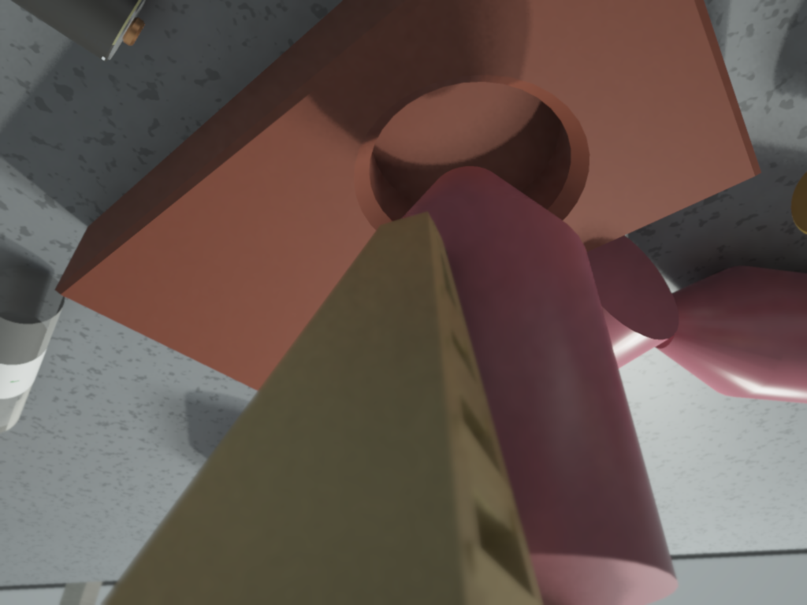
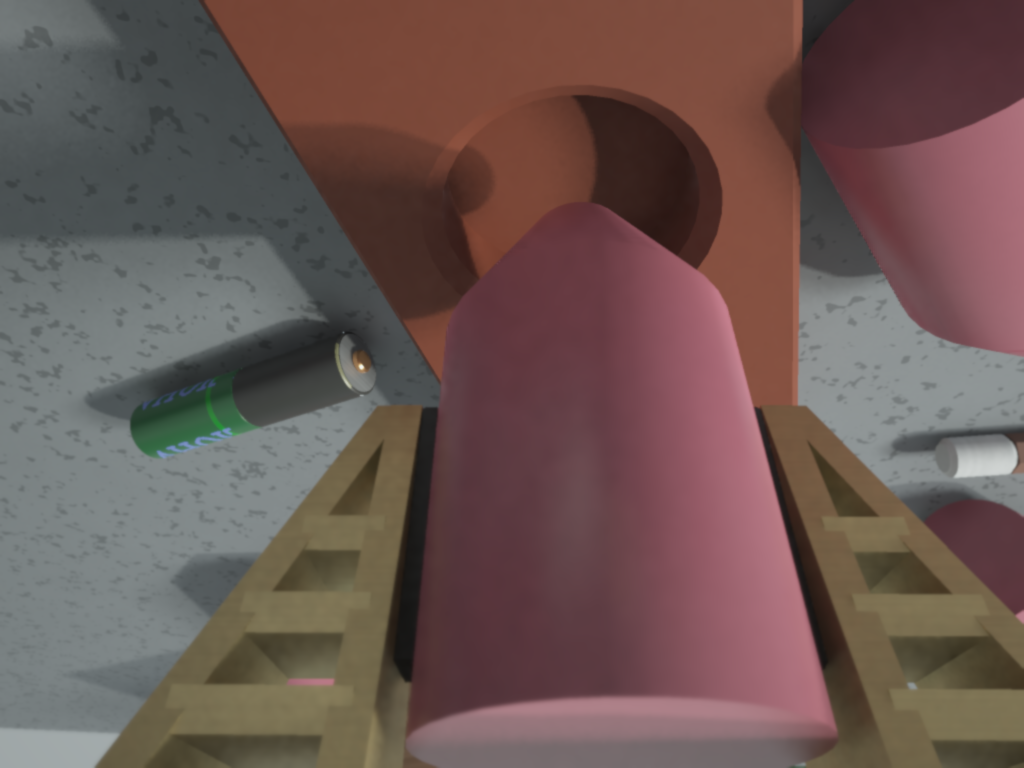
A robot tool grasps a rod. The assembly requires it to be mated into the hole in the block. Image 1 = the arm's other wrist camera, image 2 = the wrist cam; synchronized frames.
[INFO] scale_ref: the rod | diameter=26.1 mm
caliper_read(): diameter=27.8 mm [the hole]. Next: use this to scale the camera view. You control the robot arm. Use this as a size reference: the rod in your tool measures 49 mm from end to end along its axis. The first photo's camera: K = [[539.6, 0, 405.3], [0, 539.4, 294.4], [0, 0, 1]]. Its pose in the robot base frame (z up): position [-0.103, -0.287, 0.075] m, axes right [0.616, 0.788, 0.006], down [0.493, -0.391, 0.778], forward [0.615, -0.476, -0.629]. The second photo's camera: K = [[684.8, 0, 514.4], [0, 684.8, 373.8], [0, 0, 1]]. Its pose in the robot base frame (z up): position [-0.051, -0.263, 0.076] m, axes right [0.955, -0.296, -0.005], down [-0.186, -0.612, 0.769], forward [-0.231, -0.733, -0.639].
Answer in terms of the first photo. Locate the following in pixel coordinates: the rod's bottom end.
[467, 195]

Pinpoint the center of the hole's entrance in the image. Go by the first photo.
[470, 184]

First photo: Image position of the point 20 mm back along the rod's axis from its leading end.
[477, 312]

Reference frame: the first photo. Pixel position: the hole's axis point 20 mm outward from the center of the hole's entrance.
[484, 298]

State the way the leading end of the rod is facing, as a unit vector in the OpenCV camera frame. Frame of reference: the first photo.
[0.01, -0.78, 0.63]

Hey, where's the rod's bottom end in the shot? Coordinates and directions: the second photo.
[577, 240]

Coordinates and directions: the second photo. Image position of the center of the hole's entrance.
[570, 227]

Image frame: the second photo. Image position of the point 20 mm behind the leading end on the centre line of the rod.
[588, 388]

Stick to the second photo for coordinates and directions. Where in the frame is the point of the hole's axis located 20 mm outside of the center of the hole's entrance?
[580, 370]

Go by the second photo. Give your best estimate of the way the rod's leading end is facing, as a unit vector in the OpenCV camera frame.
[0.01, -0.78, 0.63]

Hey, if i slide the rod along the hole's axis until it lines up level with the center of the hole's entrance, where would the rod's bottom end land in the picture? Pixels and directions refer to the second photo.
[577, 233]

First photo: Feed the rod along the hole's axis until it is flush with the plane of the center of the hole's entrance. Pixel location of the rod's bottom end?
[466, 190]

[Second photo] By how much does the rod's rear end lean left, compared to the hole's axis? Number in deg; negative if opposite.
0

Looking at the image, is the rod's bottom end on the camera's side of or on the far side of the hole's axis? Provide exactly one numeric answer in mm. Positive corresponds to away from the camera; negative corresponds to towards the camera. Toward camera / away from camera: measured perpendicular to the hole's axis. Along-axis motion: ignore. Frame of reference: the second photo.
0.8

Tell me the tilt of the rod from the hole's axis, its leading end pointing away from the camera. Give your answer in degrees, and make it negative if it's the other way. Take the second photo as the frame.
-1

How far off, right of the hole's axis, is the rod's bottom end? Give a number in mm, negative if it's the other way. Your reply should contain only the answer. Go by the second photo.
0.7

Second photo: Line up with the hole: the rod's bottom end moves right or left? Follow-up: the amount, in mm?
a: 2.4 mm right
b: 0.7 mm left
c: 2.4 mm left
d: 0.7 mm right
b
